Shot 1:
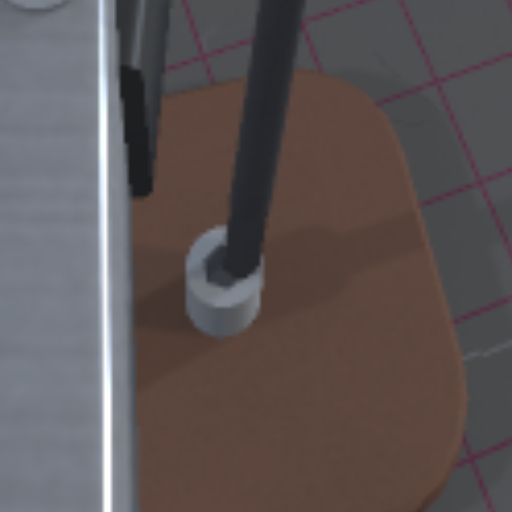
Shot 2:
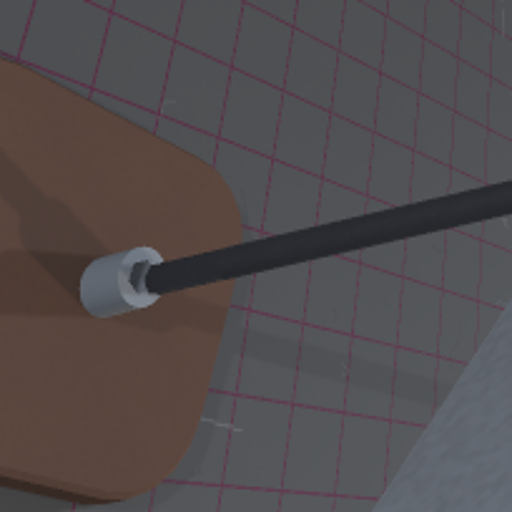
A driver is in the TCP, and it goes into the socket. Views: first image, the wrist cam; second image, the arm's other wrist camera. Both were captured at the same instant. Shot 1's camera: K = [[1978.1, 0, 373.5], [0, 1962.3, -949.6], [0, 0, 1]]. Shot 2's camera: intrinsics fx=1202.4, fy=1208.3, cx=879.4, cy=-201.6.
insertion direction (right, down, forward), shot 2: [-0.94, 0.29, 0.18]
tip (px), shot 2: (154, 280)
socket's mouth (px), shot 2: (142, 276)
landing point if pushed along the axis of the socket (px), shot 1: (240, 262)
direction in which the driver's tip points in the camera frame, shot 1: [-0.12, 0.85, 0.52]
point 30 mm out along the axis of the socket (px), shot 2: (362, 217)
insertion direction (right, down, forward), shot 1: [-0.06, 0.84, 0.54]
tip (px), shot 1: (240, 260)
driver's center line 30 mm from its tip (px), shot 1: (271, 68)

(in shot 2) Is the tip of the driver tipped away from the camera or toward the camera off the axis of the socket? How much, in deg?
toward, 3°

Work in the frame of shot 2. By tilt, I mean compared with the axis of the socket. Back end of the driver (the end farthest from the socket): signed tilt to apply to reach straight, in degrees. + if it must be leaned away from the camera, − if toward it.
-3°
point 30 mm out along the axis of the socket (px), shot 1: (230, 79)
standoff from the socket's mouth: 0 mm

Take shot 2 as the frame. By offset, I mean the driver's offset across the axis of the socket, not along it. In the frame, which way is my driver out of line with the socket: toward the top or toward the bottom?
bottom

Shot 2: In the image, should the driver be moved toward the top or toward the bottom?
Top
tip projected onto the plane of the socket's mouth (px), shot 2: (152, 280)

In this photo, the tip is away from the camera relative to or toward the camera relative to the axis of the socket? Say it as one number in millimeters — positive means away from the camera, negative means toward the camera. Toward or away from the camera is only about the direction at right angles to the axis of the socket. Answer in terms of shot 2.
1

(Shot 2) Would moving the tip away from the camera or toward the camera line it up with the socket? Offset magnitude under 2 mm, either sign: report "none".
none

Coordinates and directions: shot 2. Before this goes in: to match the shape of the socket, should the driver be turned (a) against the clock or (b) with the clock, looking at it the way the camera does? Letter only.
a
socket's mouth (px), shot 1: (224, 266)
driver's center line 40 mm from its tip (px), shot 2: (462, 208)

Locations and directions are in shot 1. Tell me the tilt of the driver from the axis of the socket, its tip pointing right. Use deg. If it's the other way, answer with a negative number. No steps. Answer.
-4

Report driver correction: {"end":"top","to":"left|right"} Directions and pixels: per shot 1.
{"end":"top","to":"left"}
